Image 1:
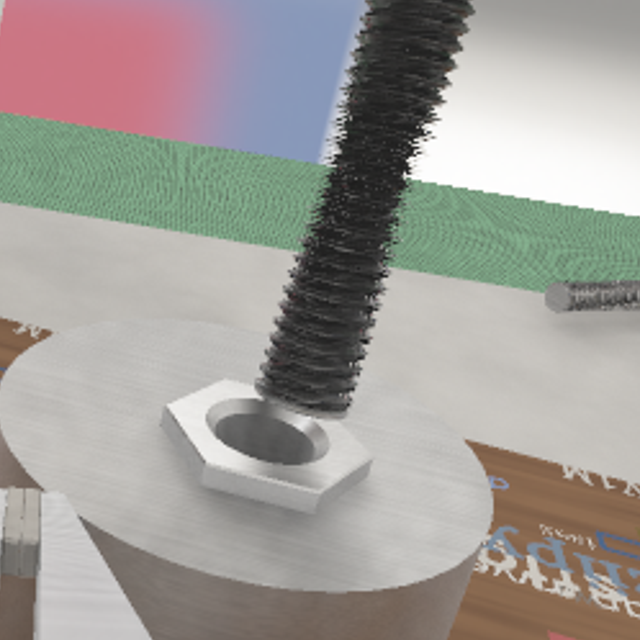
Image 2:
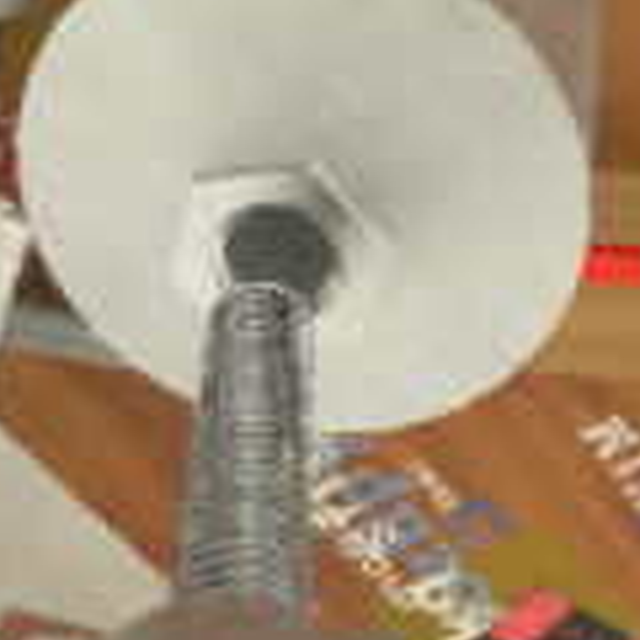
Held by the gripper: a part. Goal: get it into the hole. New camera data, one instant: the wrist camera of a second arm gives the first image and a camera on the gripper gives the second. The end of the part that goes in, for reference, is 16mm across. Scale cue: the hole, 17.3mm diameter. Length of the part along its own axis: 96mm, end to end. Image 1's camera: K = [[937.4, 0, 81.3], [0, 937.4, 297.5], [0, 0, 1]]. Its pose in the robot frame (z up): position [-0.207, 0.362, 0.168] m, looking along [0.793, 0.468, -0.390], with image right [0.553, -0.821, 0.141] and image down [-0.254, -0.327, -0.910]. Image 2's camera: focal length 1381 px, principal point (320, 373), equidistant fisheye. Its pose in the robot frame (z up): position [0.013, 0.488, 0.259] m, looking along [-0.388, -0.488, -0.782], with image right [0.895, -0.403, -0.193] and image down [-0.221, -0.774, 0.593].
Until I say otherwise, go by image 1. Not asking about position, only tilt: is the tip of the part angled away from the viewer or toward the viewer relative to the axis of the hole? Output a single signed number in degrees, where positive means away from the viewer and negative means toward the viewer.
-13

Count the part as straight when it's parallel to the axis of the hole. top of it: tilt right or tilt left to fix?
left

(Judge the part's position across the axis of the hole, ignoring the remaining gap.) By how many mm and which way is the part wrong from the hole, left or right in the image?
4.0 mm right

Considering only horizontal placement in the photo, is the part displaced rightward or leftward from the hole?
It's displaced rightward.

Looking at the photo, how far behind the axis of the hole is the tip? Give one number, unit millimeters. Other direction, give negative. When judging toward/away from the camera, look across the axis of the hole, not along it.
-4.0

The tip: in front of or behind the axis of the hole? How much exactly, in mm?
4.0 mm in front
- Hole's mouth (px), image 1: (267, 429)
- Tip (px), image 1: (299, 402)
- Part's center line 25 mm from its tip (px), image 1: (344, 254)
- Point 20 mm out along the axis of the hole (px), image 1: (294, 323)
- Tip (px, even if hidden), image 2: (260, 326)
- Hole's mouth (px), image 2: (276, 263)
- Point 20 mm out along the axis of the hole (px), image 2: (244, 340)
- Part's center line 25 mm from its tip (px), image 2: (253, 417)
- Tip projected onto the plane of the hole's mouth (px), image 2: (273, 294)
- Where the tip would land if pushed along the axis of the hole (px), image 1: (287, 447)

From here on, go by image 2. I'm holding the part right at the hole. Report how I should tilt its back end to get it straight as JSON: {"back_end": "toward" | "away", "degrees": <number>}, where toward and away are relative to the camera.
{"back_end": "away", "degrees": 10}
